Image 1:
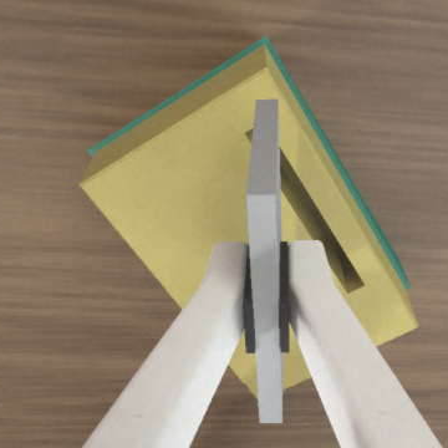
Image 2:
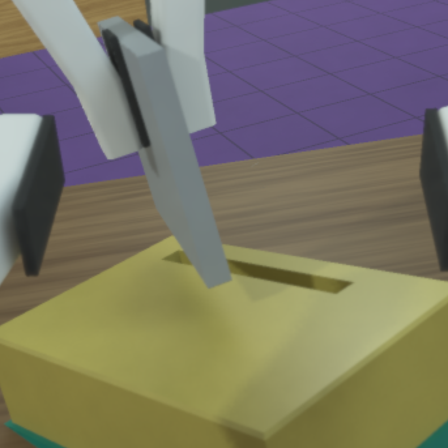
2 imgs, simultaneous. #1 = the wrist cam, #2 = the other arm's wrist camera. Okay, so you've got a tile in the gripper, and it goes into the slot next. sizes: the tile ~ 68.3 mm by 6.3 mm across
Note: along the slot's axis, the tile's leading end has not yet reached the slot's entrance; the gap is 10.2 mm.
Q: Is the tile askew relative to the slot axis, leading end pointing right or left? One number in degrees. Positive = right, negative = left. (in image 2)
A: 2.4
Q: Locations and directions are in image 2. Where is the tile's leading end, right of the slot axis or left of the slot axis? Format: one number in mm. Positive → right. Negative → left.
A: -14
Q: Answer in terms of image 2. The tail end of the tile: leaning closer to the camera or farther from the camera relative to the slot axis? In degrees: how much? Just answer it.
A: 2.1° closer
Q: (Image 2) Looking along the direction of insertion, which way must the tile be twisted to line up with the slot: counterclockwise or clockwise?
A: counterclockwise
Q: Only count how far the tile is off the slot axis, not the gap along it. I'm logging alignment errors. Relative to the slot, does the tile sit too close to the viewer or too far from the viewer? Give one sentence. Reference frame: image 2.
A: It sits too far from the viewer.
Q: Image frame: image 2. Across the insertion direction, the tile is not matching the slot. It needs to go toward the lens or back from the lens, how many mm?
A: Toward the lens, 6 mm.
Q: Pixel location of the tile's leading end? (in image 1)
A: (270, 208)
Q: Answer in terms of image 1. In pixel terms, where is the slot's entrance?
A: (309, 214)
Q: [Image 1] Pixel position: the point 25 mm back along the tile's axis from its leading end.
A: (269, 250)
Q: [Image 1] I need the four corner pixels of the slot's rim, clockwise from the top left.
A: (244, 133), (264, 121), (365, 285), (347, 294)
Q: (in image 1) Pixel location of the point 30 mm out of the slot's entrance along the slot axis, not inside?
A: (317, 261)
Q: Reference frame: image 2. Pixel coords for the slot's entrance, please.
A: (249, 269)
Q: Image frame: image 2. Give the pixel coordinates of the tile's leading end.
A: (190, 240)
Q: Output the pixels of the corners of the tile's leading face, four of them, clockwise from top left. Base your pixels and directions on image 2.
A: (156, 209), (175, 202), (232, 280), (208, 289)
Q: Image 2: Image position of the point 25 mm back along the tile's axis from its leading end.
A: (164, 156)
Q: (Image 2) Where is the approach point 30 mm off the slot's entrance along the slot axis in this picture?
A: (224, 166)
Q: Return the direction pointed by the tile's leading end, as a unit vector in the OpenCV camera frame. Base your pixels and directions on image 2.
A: [0.26, 0.90, 0.36]
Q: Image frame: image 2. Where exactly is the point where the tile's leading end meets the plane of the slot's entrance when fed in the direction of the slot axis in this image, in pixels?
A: (198, 274)
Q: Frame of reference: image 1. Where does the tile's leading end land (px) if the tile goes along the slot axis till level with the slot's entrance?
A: (270, 194)
